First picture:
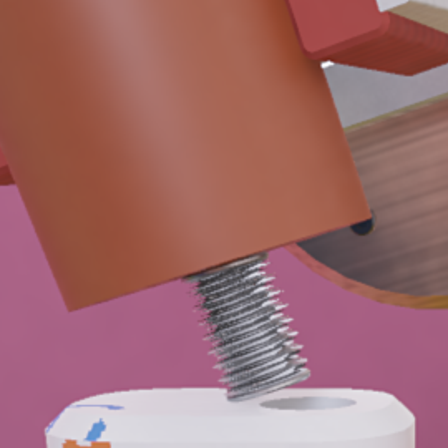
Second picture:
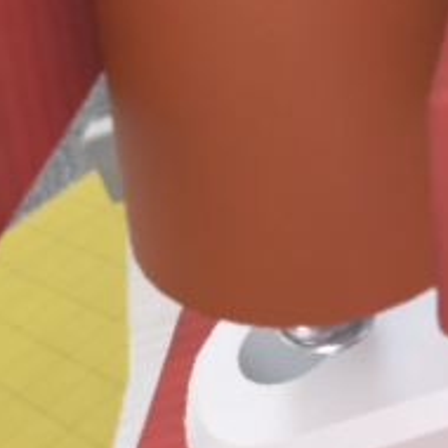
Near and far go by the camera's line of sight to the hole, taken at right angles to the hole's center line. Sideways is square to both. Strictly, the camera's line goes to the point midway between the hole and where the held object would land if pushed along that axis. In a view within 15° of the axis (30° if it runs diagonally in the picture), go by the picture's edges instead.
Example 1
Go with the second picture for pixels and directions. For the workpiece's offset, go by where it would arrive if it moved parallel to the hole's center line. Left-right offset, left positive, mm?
-3.1 mm
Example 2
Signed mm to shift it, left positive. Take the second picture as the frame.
3.1 mm
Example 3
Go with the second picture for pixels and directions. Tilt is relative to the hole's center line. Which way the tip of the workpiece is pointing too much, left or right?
It points too much to the left.
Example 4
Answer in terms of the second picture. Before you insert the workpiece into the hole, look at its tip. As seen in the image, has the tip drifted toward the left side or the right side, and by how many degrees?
The left side, 17 degrees
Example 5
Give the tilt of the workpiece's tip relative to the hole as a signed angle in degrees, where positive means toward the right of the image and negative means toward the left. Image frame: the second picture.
-17°
